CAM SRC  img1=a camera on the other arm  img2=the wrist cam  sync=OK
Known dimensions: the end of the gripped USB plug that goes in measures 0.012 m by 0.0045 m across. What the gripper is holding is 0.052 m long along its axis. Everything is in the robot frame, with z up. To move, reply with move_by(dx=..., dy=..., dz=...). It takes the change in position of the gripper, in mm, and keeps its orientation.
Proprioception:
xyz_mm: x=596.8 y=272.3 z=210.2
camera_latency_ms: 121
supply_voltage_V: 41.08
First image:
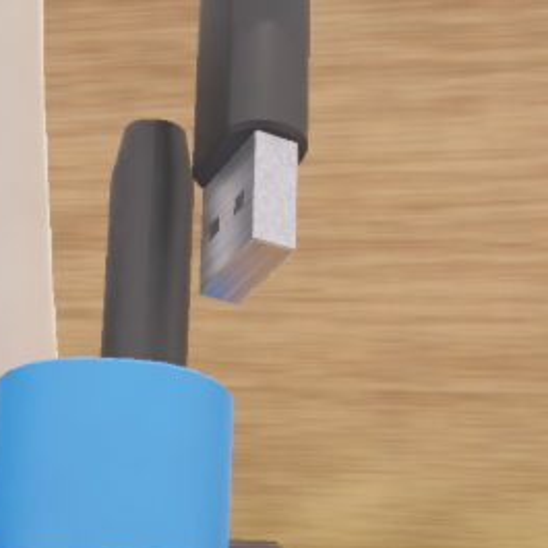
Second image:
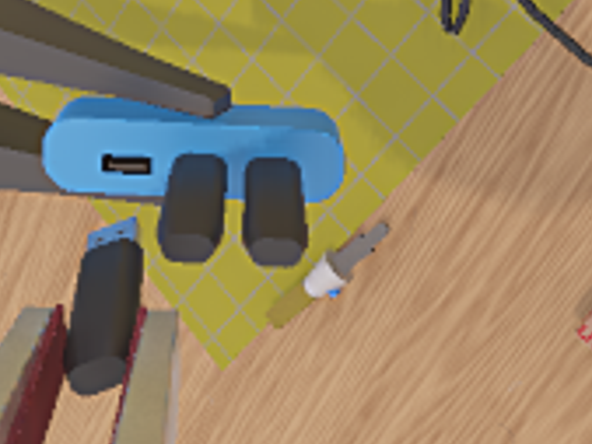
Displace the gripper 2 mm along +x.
move_by(dx=2.0, dy=0.0, dz=0.0)
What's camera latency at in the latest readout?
121 ms
